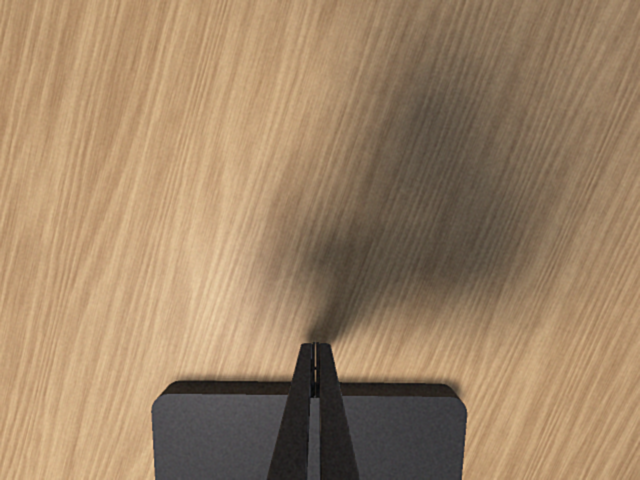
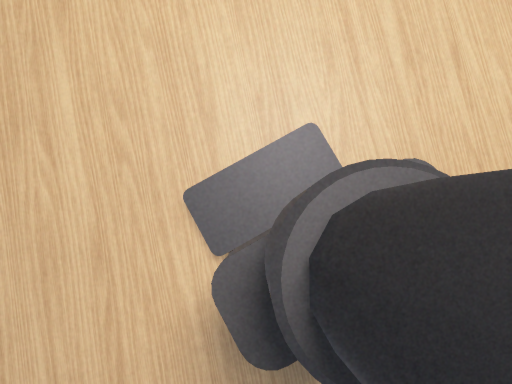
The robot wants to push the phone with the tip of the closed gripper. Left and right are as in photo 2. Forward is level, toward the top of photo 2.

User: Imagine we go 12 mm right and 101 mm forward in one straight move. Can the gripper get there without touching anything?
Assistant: No.
